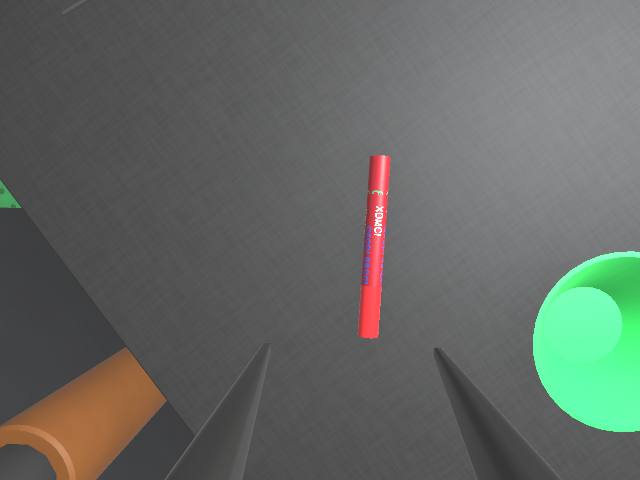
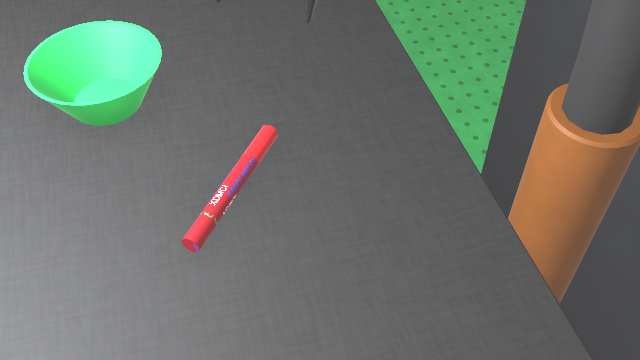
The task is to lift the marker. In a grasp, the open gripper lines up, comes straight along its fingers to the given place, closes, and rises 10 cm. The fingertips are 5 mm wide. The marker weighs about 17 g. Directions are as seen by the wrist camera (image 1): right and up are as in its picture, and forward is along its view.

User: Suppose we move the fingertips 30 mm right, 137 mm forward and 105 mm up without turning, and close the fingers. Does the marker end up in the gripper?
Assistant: No

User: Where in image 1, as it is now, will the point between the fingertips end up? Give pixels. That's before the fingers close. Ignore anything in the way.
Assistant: [377, 157]

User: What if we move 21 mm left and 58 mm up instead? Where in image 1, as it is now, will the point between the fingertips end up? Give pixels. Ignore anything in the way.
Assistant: [299, 206]

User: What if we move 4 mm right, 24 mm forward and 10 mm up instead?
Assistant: [355, 314]

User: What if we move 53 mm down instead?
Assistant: [351, 479]

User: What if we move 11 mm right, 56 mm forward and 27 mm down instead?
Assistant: [363, 371]
